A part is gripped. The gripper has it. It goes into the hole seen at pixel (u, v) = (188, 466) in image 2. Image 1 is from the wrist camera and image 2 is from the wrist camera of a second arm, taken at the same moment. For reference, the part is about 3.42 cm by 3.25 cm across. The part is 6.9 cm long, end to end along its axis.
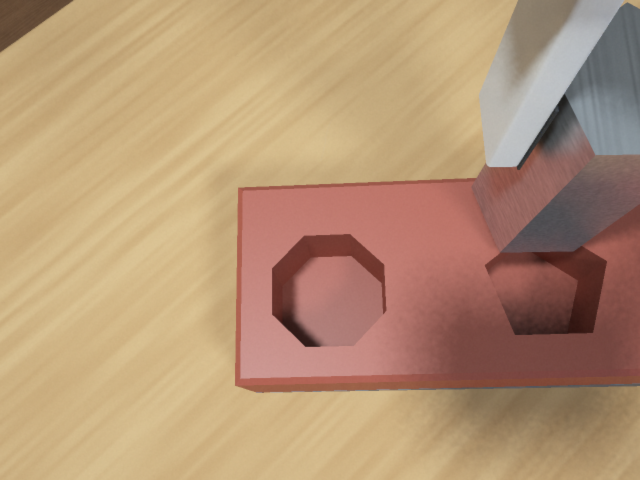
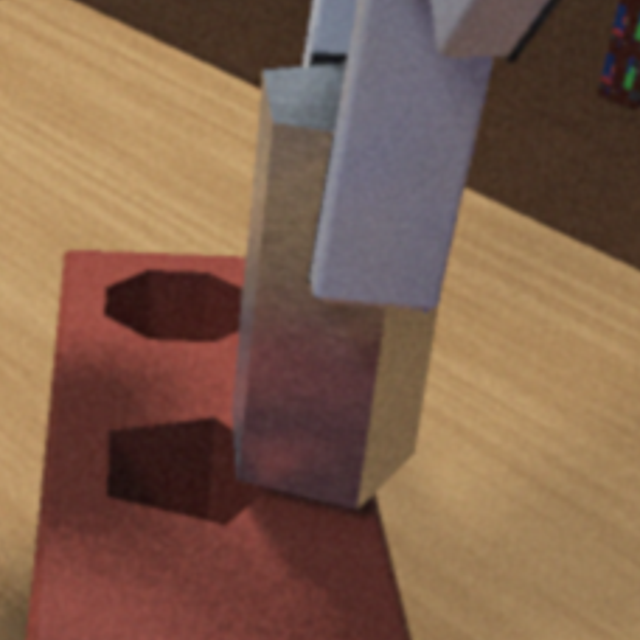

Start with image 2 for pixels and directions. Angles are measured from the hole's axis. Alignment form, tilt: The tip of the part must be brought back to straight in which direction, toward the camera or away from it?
The tip must be brought back 3° toward the camera.
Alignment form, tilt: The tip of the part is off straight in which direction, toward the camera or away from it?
The tip is off straight by 3° away from the camera.
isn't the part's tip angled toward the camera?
no
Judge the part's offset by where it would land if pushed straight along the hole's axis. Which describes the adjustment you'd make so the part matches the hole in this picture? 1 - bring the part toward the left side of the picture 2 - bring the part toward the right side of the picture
1
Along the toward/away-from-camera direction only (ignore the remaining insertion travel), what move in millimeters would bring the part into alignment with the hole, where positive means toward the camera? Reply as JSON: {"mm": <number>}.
{"mm": 5.8}
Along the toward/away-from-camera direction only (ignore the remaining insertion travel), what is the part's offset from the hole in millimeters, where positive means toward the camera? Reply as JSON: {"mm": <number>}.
{"mm": -5.8}
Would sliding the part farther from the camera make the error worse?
Yes
